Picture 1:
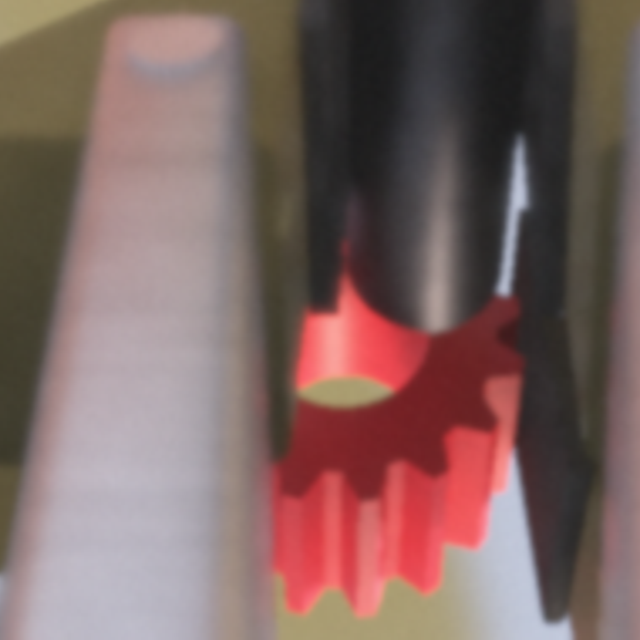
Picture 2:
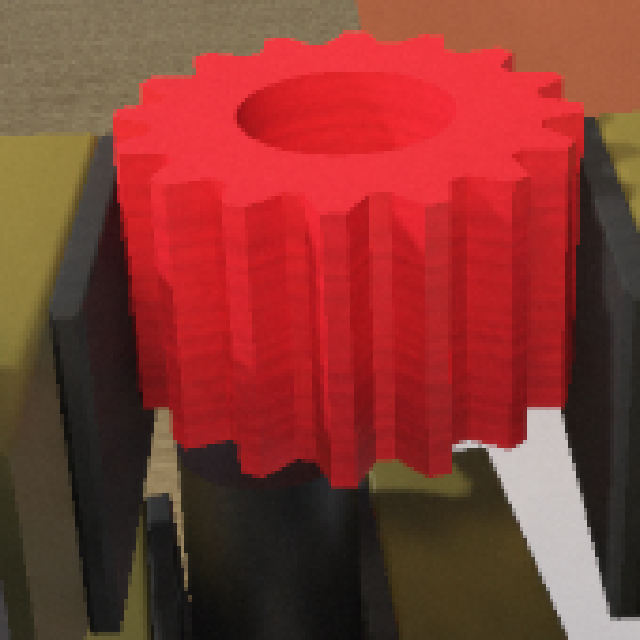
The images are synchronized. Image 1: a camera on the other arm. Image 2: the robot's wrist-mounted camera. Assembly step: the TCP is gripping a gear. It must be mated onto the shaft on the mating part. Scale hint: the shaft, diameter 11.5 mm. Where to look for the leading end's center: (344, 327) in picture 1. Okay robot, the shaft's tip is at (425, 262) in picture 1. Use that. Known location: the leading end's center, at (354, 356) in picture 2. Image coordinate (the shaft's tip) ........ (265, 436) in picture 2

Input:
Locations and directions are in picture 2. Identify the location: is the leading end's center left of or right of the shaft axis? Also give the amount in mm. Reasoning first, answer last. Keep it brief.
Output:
Leading end at (354, 356), shaft at (265, 436)
Gap along the axis ≈ 6.1 mm
Pushed straight on, it lands at (357, 440)
Its miss has a component of 91.8 px right
Scale that way ≈ 15.8 px/mm
Offset = 91.8 / 15.8 = 5.8 mm
Answer: 5.8 mm right
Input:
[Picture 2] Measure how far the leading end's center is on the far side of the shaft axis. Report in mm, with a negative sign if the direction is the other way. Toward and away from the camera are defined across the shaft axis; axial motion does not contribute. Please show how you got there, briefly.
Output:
Picture 2: leading end at (354, 356), shaft at (265, 436)
Picture 1: leading end at (344, 327), shaft at (425, 262)
Let g be the gap along the axis, d the offset away from picture 2's camera, and s the offset to the right in picture 2
s ≈ 5.8 mm
In picture 2 it looks 4.5 mm out along the axis: 0.83 g + 0.55 d - 0.02 s = 4.5
In picture 1 it looks 5.0 mm out along the axis: 0.59 g - 0.8 d + 0.1 s = 5.0
Solving: g = 6.2 mm, d = -1.0 mm
Answer: -1.0
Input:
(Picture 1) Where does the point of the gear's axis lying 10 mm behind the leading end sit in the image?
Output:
(344, 401)
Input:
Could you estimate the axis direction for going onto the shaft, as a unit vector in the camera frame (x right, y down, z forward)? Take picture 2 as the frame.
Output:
[0.04, 0.91, 0.40]
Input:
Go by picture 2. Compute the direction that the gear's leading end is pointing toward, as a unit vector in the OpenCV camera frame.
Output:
[0.04, 0.91, 0.40]
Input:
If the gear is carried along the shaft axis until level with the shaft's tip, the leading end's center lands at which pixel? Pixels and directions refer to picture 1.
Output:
(345, 277)
